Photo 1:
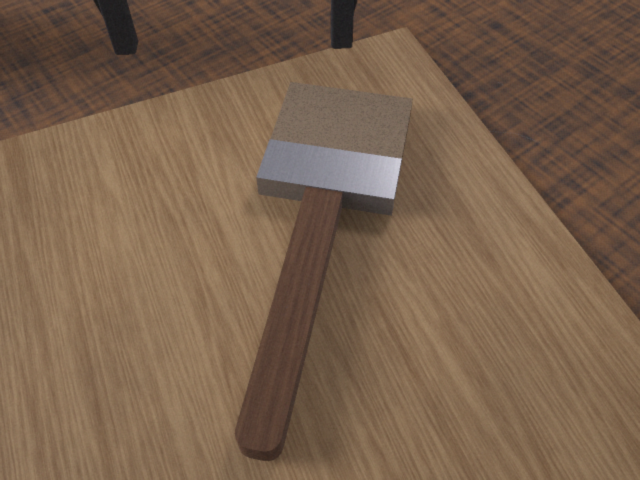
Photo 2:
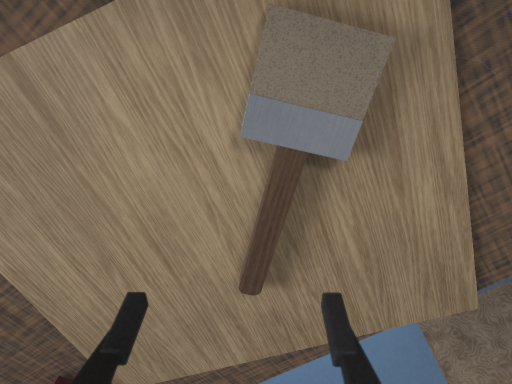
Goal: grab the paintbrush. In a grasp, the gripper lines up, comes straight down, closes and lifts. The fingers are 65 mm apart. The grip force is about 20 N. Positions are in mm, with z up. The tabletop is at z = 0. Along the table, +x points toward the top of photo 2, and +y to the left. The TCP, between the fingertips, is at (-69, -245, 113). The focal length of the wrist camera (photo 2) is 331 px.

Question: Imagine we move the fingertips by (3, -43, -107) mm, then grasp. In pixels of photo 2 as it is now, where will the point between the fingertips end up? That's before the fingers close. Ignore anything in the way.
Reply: (311, 169)

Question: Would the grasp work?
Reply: Yes
